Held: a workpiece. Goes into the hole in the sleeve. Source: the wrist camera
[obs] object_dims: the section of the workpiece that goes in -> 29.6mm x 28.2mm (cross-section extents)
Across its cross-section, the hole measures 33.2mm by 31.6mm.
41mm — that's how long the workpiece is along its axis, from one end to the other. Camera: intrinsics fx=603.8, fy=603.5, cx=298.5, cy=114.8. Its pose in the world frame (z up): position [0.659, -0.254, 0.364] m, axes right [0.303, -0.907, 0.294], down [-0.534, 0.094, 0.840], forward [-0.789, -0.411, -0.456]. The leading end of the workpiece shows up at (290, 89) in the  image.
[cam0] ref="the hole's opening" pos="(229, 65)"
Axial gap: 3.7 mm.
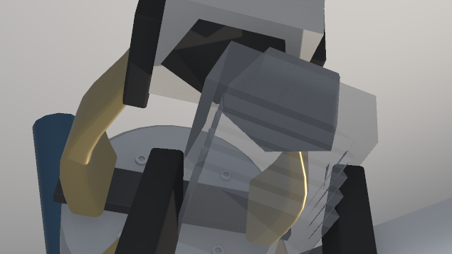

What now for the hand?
Tilt the workpiece's tail end 11° to the right, pivoting on its leading end. Move the workpiece 15.7 mm to the left and 2.1 mm nearer to the camera. Then push it straight in.
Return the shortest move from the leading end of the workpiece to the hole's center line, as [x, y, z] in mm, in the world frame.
[-1.0, 14.8, -5.5]
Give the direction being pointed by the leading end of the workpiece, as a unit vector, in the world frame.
[0.00, -0.52, -0.86]
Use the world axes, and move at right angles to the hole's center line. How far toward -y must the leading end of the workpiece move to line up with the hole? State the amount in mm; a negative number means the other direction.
-14.8
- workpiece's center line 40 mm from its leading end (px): (247, 229)
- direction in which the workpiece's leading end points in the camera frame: [0.22, -0.77, 0.60]
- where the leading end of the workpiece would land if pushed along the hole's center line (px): (291, 77)
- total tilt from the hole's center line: 11°
